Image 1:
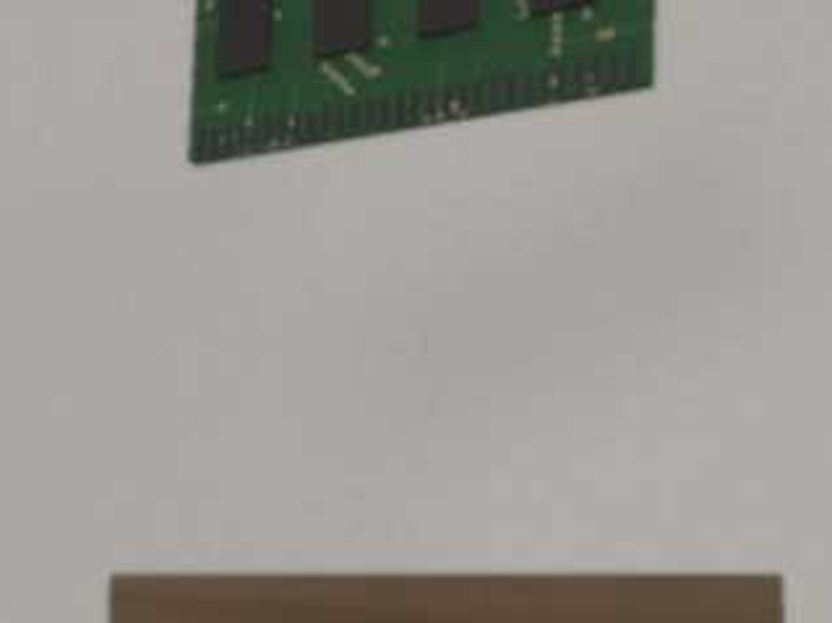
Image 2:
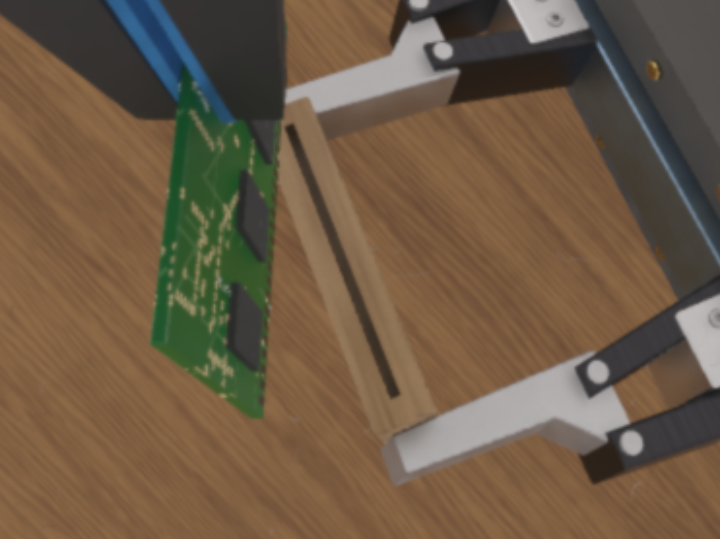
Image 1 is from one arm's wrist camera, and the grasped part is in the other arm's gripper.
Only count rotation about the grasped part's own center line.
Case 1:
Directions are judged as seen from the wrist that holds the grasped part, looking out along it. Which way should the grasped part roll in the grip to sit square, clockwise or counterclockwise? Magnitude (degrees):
2 degrees clockwise
